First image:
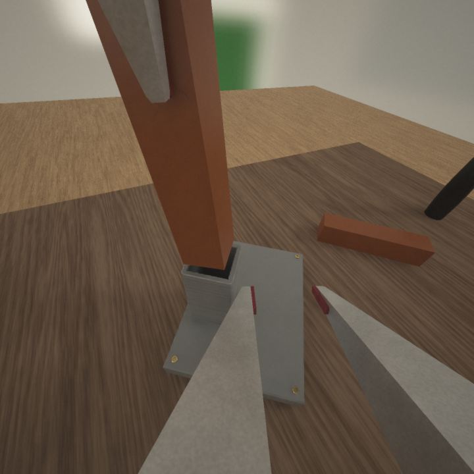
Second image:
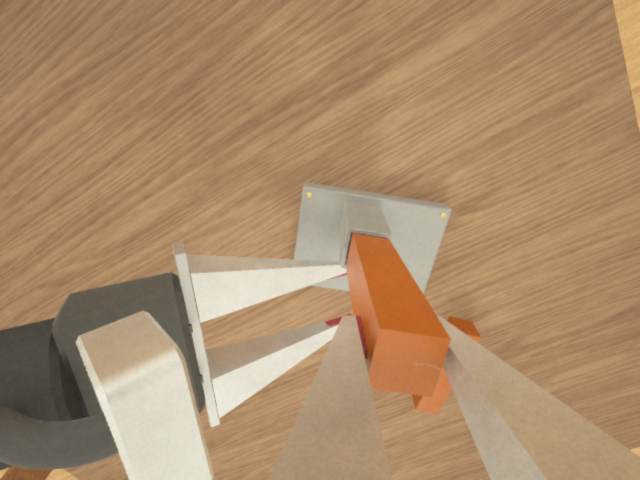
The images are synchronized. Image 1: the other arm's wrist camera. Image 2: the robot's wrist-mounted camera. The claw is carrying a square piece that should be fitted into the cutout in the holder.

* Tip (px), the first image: (209, 251)
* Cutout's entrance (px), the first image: (213, 258)
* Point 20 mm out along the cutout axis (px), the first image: (212, 233)
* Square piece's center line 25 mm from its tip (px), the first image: (202, 215)
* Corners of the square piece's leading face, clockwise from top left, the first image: (197, 234), (234, 239), (224, 269), (183, 264)
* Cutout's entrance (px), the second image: (365, 251)
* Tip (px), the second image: (367, 253)
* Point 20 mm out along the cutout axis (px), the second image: (368, 267)
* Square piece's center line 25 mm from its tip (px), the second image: (372, 269)
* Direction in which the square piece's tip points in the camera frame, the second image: [0.01, -0.30, 0.95]
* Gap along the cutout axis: 6 mm
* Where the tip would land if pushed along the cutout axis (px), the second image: (366, 249)
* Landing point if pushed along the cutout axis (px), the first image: (210, 257)

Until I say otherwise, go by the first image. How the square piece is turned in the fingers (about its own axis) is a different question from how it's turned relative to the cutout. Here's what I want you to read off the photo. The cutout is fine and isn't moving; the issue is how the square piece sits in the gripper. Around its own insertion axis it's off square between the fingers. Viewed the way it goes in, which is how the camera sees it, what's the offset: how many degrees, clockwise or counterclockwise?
10 degrees clockwise

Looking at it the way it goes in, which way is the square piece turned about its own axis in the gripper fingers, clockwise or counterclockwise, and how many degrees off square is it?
10° clockwise

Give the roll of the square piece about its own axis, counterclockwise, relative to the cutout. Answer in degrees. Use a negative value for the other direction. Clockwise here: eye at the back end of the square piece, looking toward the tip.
-1

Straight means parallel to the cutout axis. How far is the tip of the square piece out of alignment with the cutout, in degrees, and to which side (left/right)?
7 degrees, right

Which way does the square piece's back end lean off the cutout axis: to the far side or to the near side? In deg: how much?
Far side, 3 deg

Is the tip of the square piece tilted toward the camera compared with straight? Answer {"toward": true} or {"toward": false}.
{"toward": true}

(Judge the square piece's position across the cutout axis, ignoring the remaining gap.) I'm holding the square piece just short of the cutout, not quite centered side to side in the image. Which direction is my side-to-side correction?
Rightward.

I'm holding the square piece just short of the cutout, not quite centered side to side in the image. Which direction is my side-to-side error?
Leftward.

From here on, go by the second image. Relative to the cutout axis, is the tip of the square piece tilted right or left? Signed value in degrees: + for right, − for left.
-3
